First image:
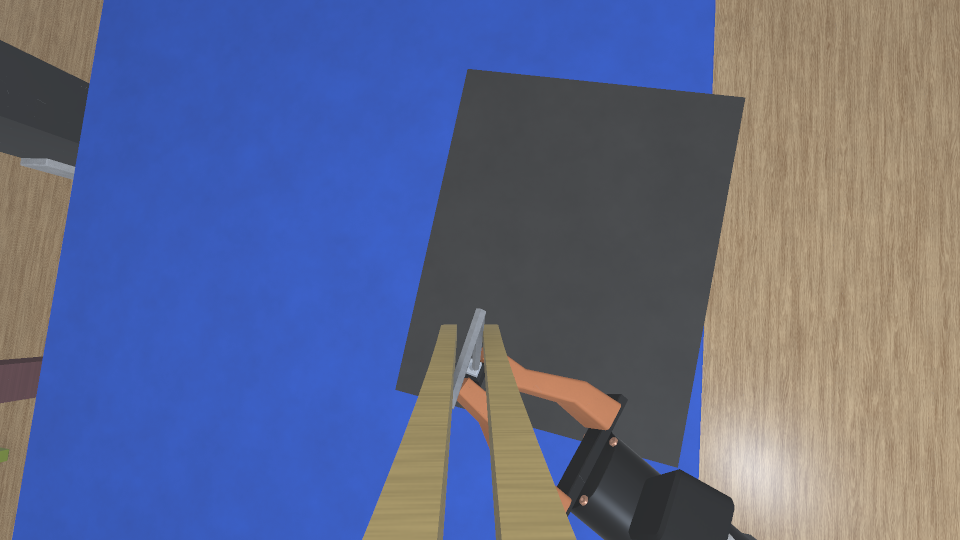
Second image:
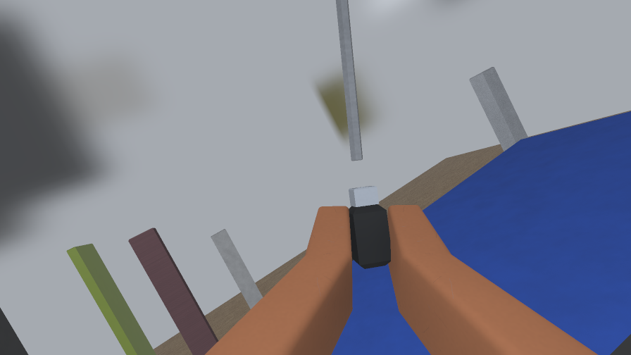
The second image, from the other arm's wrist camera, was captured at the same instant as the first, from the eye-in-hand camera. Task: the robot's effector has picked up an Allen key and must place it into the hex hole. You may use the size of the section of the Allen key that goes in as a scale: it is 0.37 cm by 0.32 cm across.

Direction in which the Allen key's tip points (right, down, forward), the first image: [-0.02, 0.41, 0.91]
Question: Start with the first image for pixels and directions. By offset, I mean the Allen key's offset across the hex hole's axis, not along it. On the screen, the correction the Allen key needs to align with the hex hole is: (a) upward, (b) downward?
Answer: (a) upward
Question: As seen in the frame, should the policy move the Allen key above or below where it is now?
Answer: Above
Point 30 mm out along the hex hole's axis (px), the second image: (350, 90)
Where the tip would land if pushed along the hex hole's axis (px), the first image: (477, 370)
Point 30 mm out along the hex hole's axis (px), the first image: (467, 350)
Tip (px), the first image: (475, 367)
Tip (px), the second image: (357, 160)
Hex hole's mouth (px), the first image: (472, 366)
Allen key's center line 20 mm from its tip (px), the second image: (350, 92)
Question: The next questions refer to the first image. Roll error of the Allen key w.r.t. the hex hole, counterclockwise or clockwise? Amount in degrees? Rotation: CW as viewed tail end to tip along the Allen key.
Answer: Hard to tell from this view: probably between 11.0 deg clockwise and 20.0 deg counterclockwise. A closer look or another angle would help.
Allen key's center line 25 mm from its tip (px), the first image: (476, 355)
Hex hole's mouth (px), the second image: (362, 187)
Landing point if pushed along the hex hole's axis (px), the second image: (360, 187)
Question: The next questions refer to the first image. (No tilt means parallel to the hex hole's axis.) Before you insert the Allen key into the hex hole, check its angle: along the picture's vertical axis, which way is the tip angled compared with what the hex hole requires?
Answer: Up
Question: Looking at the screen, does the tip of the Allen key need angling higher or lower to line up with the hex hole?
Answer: Lower
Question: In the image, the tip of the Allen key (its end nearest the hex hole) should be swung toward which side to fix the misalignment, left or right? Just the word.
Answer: right
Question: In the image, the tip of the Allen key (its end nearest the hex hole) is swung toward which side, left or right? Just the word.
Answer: left
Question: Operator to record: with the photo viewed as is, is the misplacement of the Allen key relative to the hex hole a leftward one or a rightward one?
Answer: Rightward
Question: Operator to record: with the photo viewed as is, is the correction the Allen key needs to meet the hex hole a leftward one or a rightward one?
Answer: Leftward
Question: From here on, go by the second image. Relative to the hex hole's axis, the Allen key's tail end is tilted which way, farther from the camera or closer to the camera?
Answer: Closer
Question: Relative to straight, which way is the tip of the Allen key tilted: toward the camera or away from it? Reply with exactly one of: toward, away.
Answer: away
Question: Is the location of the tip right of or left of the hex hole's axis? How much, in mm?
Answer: 0.5 mm left
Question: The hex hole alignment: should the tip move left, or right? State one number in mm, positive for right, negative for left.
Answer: 0.5
